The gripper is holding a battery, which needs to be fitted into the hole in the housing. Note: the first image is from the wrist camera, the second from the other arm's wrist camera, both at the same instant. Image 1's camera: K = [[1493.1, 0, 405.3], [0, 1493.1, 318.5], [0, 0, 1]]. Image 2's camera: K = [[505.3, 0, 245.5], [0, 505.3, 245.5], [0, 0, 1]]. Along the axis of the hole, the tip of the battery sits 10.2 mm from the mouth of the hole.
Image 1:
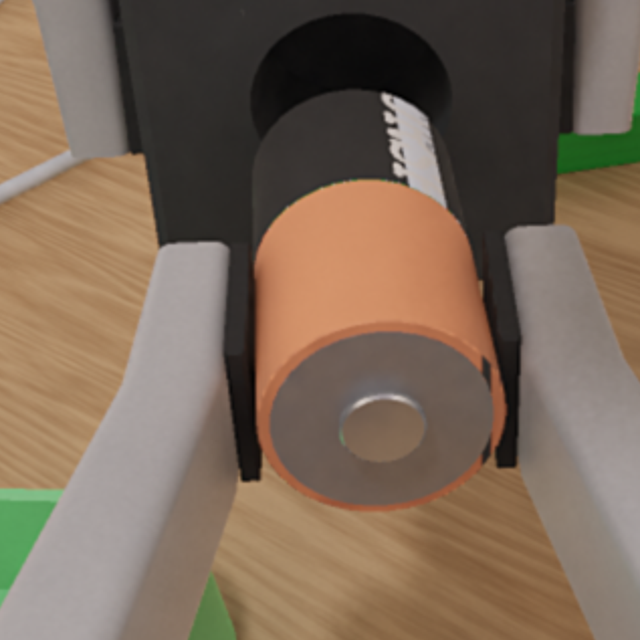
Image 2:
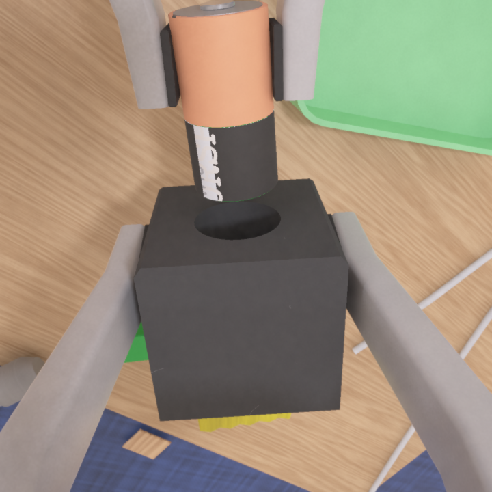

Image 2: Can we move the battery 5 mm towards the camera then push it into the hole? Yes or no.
No. Swing the battery's tail end 2.5 deg right and 3.3 deg away from the camera, pivoting on its tip. Then make that move, and slide it straight in.
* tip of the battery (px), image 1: (351, 178)
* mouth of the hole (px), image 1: (351, 104)
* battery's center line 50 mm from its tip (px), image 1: (382, 422)
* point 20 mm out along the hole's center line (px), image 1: (355, 188)
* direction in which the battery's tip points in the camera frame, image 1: [-0.09, -0.58, 0.81]
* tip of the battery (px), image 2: (236, 182)
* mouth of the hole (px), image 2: (237, 219)
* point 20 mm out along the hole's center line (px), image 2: (233, 158)
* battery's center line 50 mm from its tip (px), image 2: (217, 7)
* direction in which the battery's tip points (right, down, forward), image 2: [0.09, 0.84, 0.54]
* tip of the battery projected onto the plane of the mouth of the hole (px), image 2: (238, 212)
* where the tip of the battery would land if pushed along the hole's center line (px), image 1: (350, 135)

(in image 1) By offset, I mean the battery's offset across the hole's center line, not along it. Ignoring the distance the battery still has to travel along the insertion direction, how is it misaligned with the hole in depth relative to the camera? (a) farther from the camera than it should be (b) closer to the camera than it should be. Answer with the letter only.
a
